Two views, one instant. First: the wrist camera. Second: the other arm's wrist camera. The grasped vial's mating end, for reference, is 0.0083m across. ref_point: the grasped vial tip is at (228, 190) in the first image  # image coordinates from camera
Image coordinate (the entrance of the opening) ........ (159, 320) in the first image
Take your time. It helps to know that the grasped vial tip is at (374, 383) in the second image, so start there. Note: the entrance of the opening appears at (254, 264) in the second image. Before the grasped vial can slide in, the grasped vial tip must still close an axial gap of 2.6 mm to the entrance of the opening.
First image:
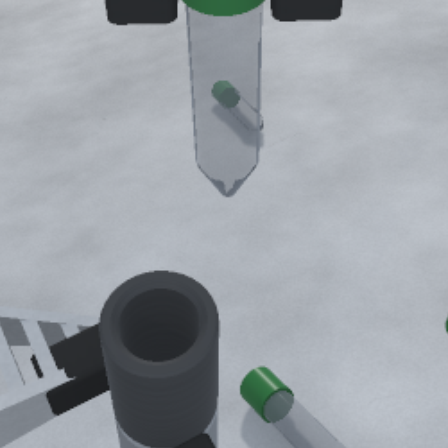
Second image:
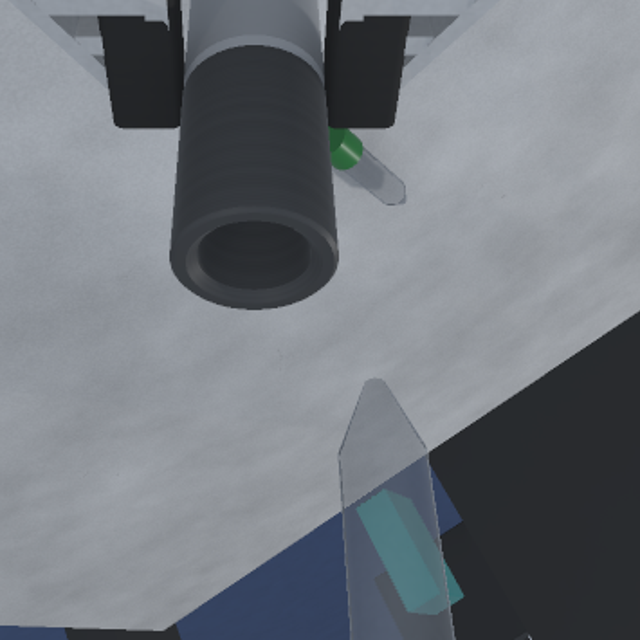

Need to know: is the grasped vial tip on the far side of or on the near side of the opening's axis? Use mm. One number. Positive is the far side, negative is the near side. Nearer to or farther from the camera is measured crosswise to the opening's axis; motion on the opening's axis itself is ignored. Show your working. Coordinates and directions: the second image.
The second image: tip at (374, 383), opening at (254, 264)
The first image: tip at (228, 190), opening at (159, 320)
Let g be the gap along the axis, d the offset away from the second image's camera, and s the offset to the right in the second image
s ≈ 10.6 mm
In the second image it looks 11.8 mm out along the axis: 0.8 g + 0.6 d - 0.05 s = 11.8
In the first image it looks 10.8 mm across the axis (right is positive): 0.9 d - 0.44 s = 10.8
Solving: g = 2.5 mm, d = 17.2 mm
Answer: 17.2
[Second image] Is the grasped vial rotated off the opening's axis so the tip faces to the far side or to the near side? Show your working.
If it were straight, the grasped vial would be seen about 61° from end-on
It's seen about 59° from end-on
Its rear end leans 61 - 59 = 2° to the near side, so its tip points to the far side
Answer: Far side
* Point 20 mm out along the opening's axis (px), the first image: (151, 224)
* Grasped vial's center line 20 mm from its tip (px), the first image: (225, 89)
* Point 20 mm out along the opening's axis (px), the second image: (254, 486)
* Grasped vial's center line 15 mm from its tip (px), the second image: (391, 533)
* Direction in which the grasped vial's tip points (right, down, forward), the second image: [0.00, -0.72, 0.69]
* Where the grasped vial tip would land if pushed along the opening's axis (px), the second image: (372, 360)
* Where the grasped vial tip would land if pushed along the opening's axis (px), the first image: (227, 202)
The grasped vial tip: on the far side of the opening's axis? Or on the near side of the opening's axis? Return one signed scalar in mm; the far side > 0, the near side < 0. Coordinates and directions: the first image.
18.0
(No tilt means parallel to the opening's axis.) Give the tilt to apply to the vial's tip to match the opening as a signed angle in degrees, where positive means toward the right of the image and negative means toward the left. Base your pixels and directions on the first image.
-2°
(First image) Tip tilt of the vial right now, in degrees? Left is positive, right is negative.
-2°
